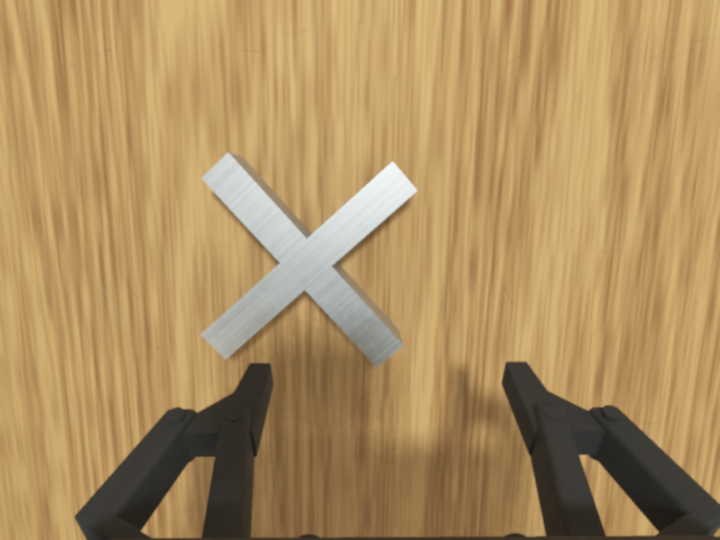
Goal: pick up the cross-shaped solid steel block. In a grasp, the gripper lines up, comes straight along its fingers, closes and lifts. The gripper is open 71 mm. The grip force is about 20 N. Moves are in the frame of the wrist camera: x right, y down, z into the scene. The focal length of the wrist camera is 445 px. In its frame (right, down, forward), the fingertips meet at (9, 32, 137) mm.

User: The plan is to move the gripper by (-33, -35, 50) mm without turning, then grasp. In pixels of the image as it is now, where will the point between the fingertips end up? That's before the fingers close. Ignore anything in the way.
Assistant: (302, 263)

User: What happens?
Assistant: It's held firmly, and lifts cleanly.

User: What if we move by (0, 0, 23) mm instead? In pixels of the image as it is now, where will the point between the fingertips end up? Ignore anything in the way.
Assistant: (383, 359)
